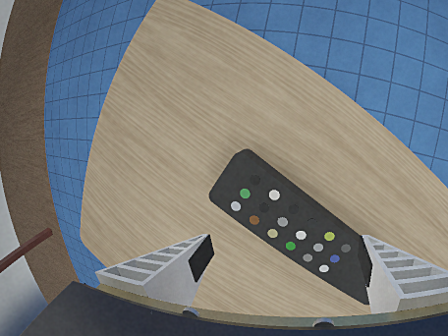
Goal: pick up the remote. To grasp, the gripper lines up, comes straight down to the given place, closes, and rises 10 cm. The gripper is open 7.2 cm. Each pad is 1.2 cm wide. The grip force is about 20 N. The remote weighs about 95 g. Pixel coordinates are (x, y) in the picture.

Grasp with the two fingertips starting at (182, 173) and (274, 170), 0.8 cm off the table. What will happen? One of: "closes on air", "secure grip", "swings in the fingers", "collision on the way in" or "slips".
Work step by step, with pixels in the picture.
Way in: a finger hits the remote at (274, 177).
Answer: collision on the way in
